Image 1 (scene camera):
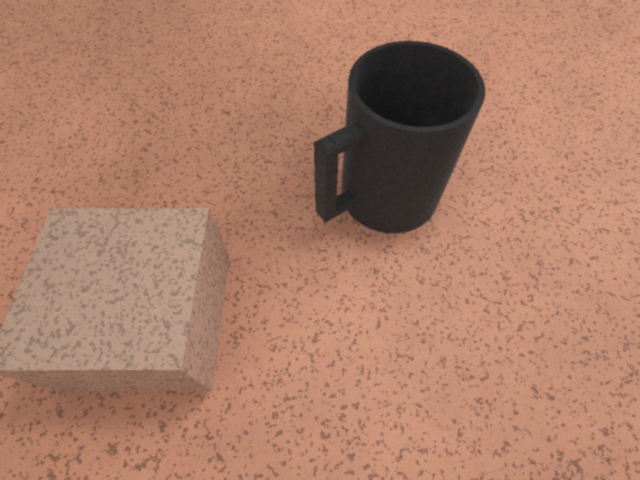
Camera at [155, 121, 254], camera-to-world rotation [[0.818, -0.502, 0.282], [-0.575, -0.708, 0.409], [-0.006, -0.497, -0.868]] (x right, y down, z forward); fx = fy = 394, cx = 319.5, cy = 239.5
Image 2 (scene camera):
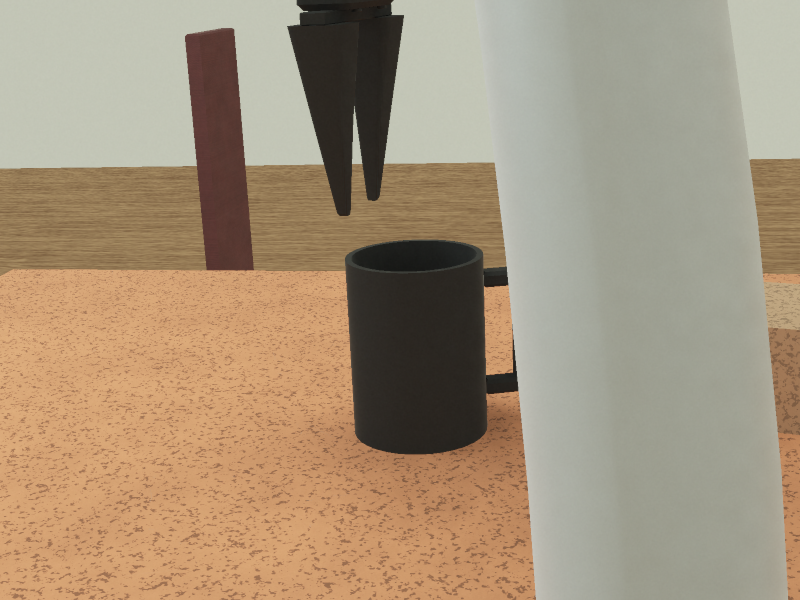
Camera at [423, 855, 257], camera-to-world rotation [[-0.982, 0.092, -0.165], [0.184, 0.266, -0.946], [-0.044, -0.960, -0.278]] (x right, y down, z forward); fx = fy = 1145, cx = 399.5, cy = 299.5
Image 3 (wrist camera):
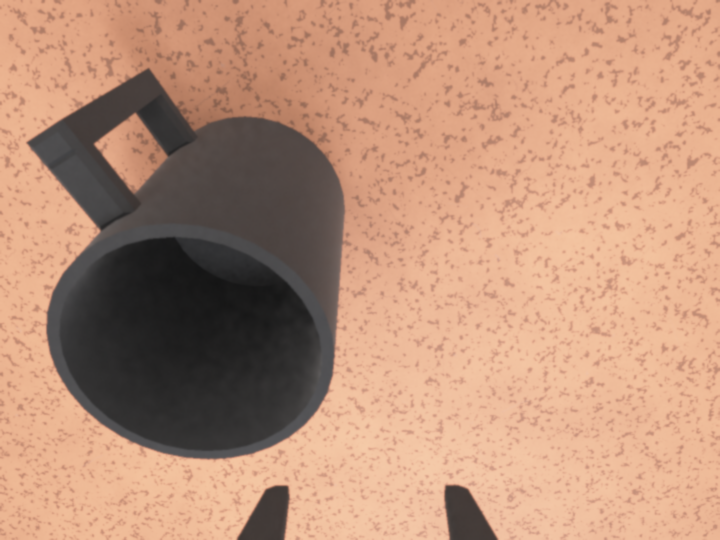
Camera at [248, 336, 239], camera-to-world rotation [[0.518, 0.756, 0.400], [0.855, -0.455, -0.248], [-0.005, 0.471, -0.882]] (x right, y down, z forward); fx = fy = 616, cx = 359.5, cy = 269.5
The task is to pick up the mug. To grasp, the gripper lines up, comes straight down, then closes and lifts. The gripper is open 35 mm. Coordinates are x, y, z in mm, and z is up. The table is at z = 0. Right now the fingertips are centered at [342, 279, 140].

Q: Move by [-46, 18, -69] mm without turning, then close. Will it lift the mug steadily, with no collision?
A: No
